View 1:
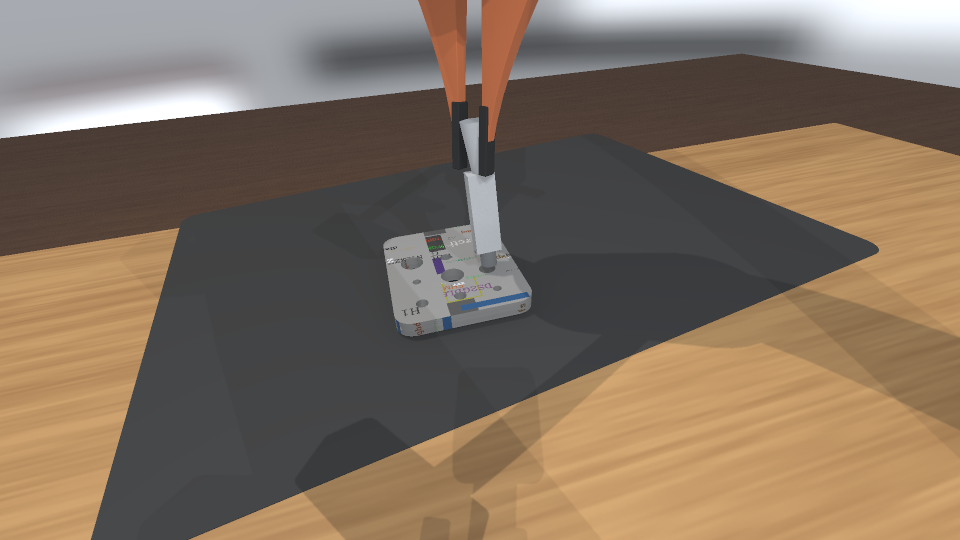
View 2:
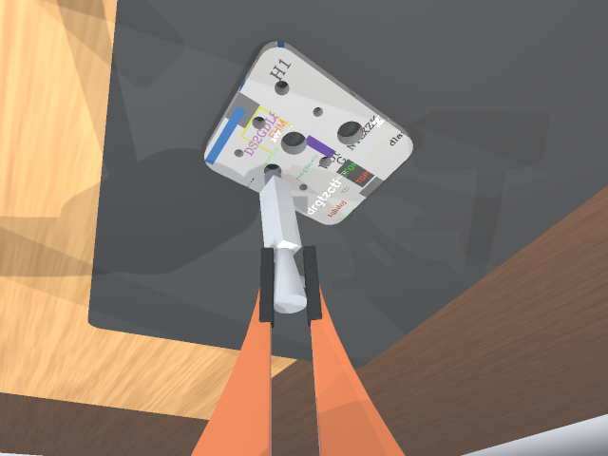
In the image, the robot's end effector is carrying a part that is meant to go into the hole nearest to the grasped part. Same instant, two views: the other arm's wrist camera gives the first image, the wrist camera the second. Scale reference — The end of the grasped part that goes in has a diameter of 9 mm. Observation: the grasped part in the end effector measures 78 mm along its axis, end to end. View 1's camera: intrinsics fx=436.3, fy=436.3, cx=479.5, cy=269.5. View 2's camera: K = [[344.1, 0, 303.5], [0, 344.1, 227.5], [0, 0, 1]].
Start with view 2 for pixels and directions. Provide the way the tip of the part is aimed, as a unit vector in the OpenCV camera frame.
[-0.15, -0.72, 0.68]
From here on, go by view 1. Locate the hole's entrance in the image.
(487, 268)
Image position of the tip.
(489, 263)
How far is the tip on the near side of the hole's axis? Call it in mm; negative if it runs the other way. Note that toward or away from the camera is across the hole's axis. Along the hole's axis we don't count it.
-1.3
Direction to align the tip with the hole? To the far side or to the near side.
Near side
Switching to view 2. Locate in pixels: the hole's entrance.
(272, 171)
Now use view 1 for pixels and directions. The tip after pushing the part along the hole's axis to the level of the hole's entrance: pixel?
(489, 267)
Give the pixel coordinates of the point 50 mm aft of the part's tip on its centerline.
(479, 177)
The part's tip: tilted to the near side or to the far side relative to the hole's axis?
Near side
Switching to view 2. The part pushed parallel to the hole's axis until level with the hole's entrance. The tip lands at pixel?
(272, 173)
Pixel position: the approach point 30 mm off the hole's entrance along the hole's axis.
(272, 208)
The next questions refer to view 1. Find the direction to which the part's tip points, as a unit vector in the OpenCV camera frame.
[0.11, 0.87, 0.48]
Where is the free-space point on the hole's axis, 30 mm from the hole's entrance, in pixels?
(484, 221)
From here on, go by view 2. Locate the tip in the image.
(272, 176)
